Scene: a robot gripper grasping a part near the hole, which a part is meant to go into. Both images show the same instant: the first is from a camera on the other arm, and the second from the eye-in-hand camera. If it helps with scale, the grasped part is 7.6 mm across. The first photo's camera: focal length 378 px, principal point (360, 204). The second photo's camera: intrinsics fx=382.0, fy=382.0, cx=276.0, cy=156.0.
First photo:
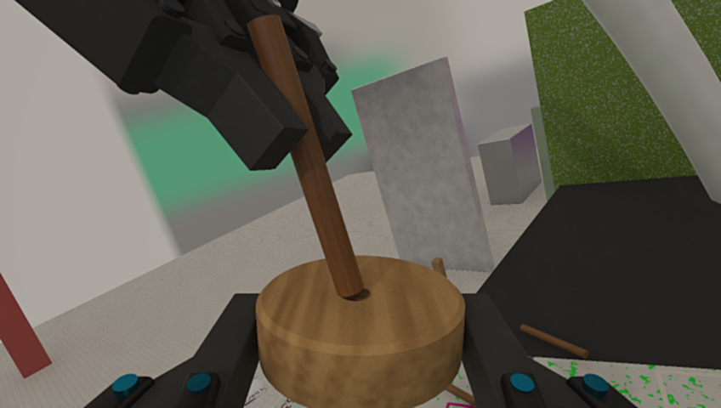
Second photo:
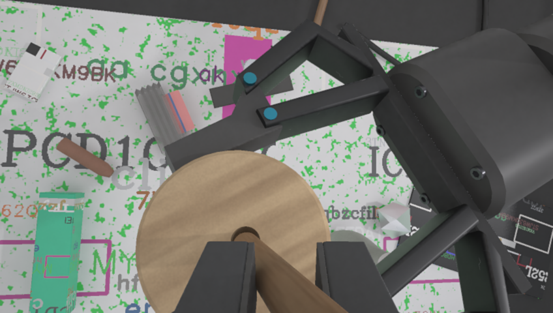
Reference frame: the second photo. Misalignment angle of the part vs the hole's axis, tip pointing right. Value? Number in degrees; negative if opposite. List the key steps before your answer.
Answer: Tip at (246, 245)
50 mm back along its center line: (291, 297)
If it were straight, that would be at (241, 219)
The difference has a component of 51.0 px right
At about 6.47 px/mm, that's 51.0 / 6.47 = 7.9 mm
Its tail end leans asin(7.9 / 50) = 9° that way, so its tip points left
=> -9
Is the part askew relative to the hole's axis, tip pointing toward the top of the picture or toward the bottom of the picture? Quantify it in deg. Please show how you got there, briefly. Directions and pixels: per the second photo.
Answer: Tip at (246, 245)
50 mm back along its center line: (291, 297)
If it were straight, that would be at (241, 219)
The difference has a component of 77.2 px toward the bottom of the picture
At about 6.68 px/mm, that's 77.2 / 6.68 = 11.6 mm
Its tail end leans asin(11.6 / 50) = 13° that way, so its tip points toward the top of the picture
=> 13 degrees up
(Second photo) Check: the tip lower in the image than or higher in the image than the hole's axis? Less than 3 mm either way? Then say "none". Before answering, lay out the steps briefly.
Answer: Tip at (246, 245), hole at (245, 241)
Gap along the axis ≈ 1.2 mm
Pushed straight in, it lands at (246, 246)
Its miss has a component of 5.0 px toward the bottom of the picture
Scale that way ≈ 3.6 px/mm
Offset = 5.0 / 3.6 = 1.4 mm
=> none
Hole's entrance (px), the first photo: (355, 293)
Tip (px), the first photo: (350, 289)
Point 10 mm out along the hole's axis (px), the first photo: (355, 258)
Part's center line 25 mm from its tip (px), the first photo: (322, 202)
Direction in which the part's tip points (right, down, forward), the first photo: [0.28, 0.93, 0.24]
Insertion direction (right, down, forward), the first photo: [0.00, 0.98, 0.22]
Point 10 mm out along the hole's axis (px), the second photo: (244, 237)
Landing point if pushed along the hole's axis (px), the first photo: (350, 293)
